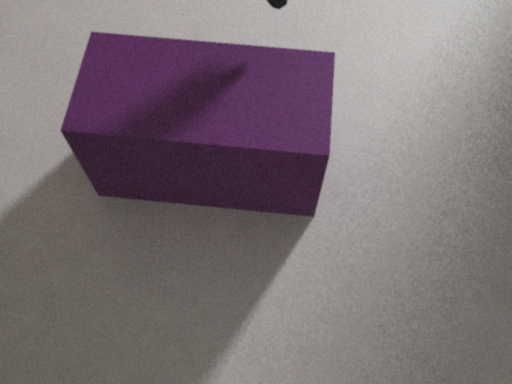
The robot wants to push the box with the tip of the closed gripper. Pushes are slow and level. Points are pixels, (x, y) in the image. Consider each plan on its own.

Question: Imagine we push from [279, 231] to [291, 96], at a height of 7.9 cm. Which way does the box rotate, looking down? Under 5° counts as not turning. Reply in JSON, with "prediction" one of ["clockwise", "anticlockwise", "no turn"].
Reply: {"prediction": "anticlockwise"}

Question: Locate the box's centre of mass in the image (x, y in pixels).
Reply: [208, 129]

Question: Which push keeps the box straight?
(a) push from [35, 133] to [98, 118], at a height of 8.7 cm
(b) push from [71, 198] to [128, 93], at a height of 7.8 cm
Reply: (a)
